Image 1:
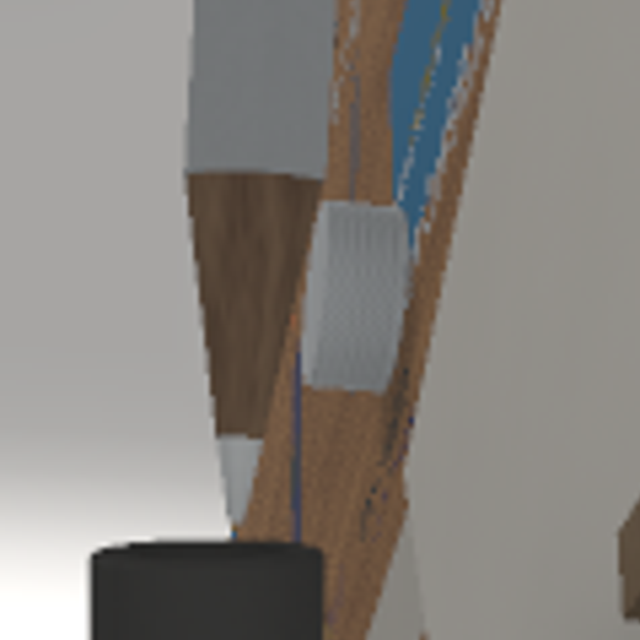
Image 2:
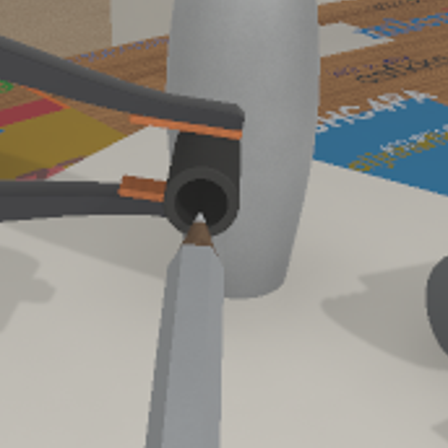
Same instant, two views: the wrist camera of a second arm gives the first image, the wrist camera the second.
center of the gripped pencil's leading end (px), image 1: (235, 522)
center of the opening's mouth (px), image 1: (206, 550)
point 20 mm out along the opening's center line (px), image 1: (205, 257)
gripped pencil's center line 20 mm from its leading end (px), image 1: (250, 230)
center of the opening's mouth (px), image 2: (201, 203)
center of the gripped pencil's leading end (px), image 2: (200, 216)
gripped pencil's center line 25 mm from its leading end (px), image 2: (195, 270)
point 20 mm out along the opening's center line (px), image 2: (196, 240)
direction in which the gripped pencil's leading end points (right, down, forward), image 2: [-0.06, -0.53, 0.85]
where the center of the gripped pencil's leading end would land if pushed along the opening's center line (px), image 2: (200, 212)
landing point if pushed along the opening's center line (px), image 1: (236, 549)
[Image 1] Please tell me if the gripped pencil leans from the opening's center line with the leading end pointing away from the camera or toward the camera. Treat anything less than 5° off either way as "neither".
neither
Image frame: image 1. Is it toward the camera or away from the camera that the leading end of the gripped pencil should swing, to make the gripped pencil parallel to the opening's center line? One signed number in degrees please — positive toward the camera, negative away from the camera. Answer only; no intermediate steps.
-1
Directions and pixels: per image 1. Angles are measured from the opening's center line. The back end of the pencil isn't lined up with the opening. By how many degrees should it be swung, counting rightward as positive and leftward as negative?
-3°
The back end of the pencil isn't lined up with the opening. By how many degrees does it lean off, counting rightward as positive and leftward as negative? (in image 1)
+3°
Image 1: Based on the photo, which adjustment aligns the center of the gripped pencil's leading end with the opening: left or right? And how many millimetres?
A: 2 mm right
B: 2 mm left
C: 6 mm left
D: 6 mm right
B
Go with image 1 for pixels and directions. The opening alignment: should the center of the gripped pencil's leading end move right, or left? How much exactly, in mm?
left, 2 mm
